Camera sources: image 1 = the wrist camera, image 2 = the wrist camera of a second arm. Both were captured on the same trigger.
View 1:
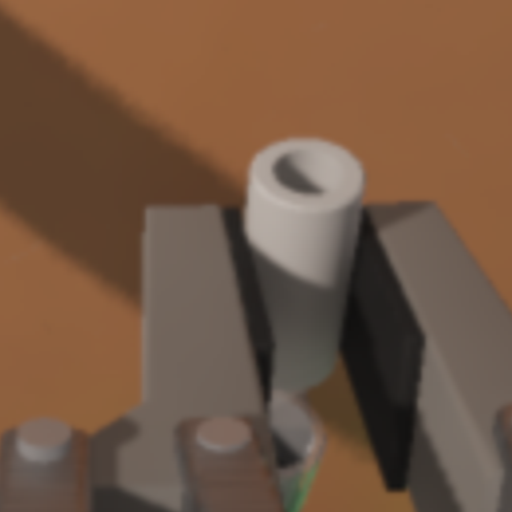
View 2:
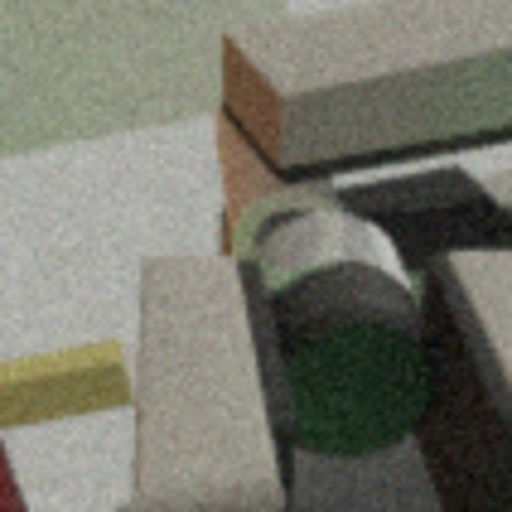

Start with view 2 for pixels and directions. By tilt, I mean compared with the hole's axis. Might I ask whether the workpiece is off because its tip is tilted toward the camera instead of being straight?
No
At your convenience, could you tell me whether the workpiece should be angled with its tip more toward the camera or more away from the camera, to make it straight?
Toward
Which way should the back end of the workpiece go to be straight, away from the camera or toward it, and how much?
Away from the camera, 7 degrees.
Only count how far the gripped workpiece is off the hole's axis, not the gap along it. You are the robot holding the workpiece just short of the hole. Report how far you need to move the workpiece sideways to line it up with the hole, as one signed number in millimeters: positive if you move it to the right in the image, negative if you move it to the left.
+2.2 mm
